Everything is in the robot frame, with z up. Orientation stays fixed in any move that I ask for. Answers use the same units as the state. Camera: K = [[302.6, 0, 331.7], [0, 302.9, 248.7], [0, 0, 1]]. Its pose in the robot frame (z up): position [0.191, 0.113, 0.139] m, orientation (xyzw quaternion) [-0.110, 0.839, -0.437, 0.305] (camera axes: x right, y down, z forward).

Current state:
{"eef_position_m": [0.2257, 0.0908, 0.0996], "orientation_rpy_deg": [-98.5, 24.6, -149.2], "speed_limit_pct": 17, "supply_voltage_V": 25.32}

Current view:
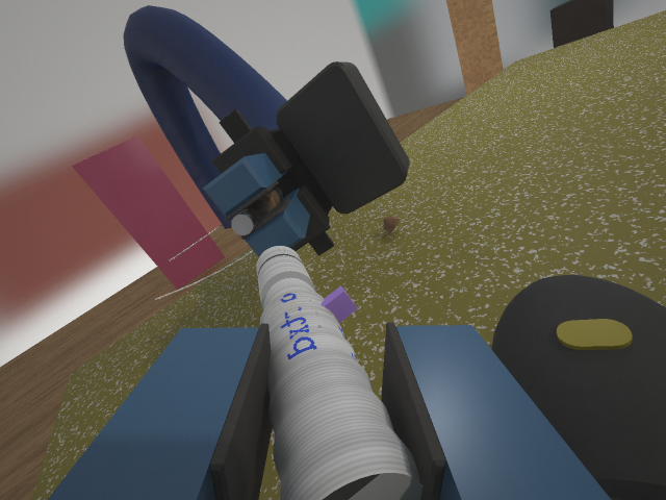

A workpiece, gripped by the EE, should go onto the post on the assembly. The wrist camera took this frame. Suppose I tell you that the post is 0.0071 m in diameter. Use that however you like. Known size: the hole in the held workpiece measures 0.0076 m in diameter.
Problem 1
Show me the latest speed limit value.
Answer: 17%
